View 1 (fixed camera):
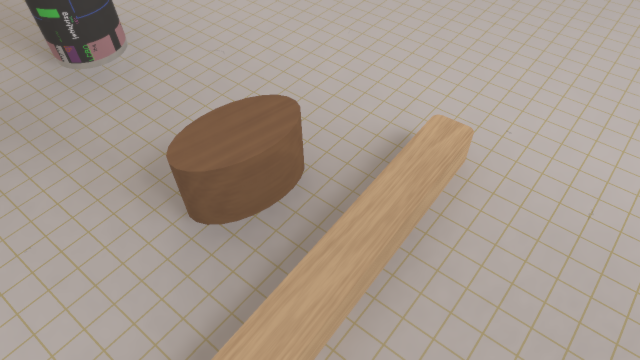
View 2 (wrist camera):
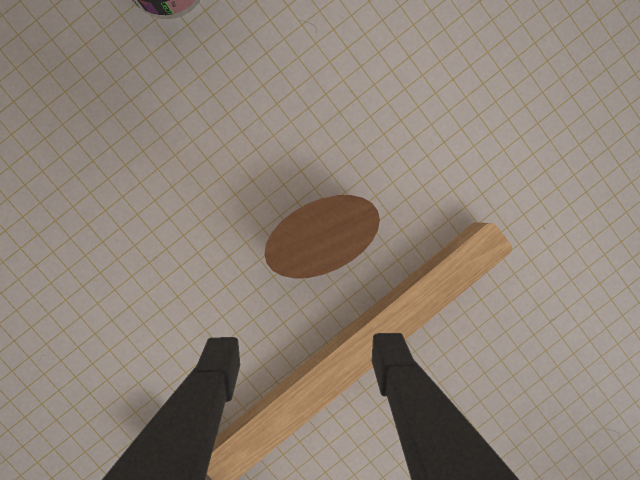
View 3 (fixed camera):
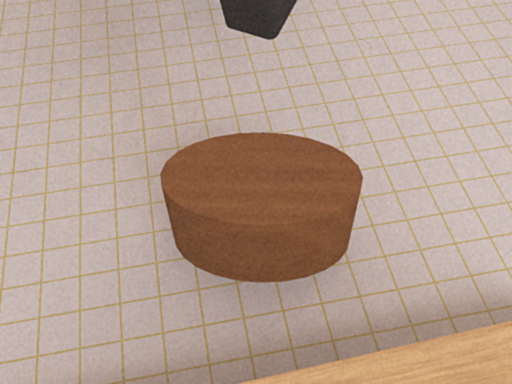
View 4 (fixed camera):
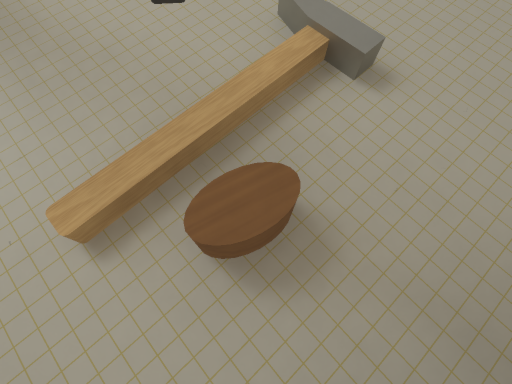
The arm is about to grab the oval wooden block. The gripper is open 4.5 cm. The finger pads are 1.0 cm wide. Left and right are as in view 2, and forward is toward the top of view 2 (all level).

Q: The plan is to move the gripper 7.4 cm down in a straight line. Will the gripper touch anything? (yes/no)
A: no
